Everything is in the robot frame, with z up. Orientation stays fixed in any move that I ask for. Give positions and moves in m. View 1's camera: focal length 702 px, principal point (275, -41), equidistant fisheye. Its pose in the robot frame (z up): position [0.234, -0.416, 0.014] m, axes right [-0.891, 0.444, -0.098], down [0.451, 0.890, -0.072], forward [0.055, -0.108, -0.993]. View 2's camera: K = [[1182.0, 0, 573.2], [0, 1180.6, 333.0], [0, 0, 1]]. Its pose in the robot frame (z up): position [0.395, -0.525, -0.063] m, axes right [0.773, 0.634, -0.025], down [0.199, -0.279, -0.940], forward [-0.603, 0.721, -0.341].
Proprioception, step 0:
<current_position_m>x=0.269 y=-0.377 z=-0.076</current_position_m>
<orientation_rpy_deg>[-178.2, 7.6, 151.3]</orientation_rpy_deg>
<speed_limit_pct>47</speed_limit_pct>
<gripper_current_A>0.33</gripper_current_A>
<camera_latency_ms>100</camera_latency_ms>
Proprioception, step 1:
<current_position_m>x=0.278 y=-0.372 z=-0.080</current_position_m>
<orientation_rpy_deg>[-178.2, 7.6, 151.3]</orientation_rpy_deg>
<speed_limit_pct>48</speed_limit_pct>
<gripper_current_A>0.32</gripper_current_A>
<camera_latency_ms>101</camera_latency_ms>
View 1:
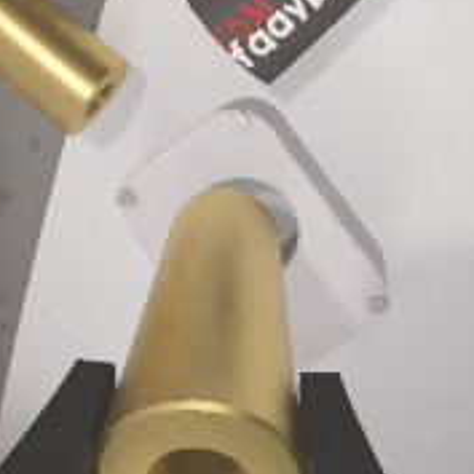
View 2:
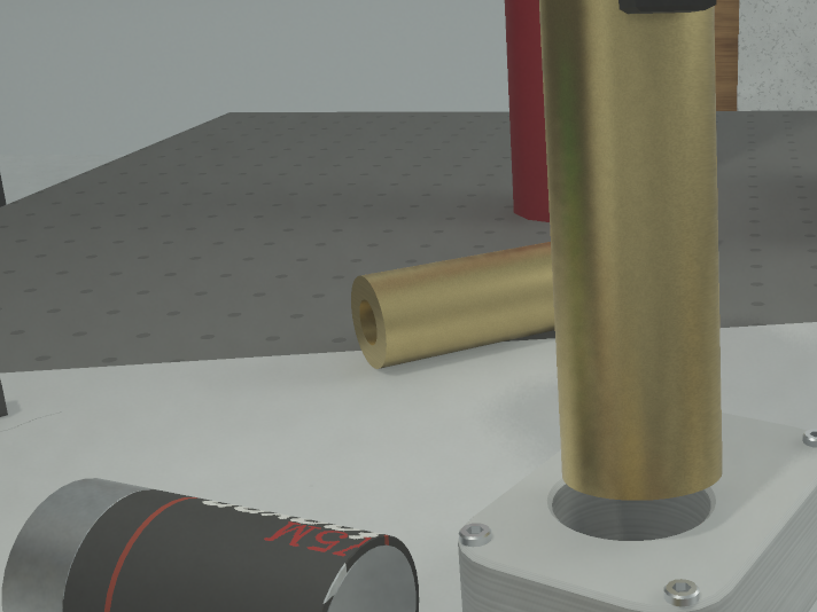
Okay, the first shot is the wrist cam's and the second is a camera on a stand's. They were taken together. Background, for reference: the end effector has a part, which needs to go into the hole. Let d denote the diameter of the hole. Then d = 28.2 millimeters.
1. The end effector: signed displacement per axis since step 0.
x=0.009 y=0.005 z=-0.004
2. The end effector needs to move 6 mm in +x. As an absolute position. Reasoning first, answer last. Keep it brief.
Now at x=0.278 y=-0.372 z=-0.080
Move by x=0.006 y=0.000 z=0.000
x: 0.278 + 0.006 = 0.284
y: -0.372 + 0.000 = -0.372
z: -0.080 + 0.000 = -0.080
Answer: x=0.284 y=-0.372 z=-0.080
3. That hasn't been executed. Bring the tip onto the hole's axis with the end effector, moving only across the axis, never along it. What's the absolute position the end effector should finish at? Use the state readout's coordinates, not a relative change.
x=0.274 y=-0.370 z=-0.080
